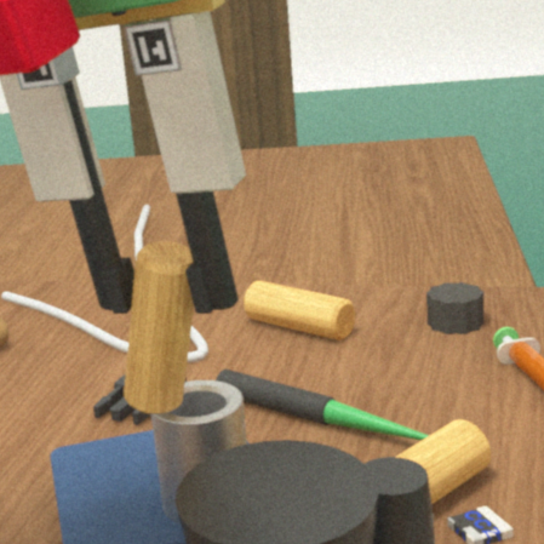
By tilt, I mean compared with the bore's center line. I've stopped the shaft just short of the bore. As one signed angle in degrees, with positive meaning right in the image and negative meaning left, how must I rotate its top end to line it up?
-11°

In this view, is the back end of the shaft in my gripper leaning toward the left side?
No

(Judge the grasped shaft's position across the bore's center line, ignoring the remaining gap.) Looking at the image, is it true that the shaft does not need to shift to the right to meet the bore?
No

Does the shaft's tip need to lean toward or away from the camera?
It needs to lean toward the camera.
